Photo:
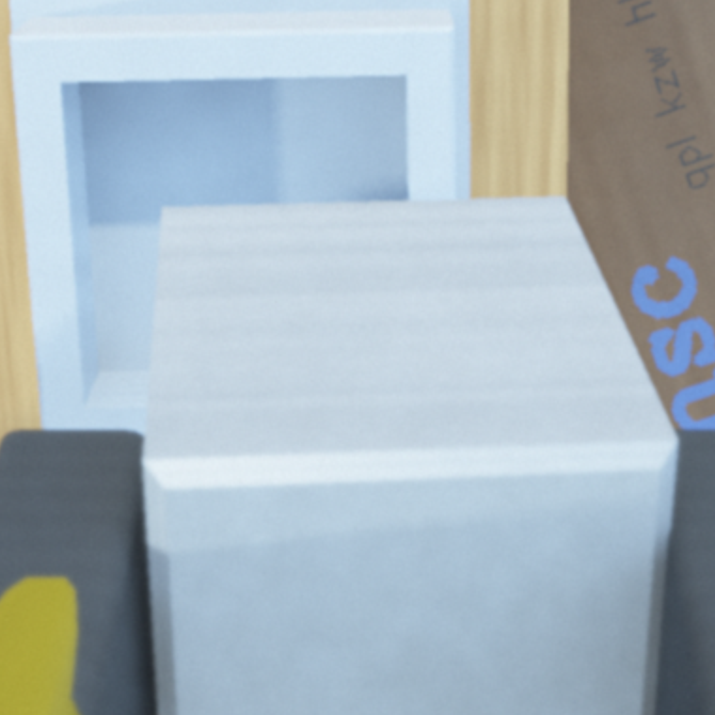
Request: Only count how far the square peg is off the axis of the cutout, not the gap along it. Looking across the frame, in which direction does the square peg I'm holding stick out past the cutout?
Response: To the right.
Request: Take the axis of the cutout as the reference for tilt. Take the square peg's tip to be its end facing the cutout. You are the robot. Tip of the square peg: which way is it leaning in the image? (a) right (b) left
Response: b
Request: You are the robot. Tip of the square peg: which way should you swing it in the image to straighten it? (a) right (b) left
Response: a
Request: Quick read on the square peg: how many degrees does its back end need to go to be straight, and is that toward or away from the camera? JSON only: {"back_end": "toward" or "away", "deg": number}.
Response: {"back_end": "toward", "deg": 7.1}
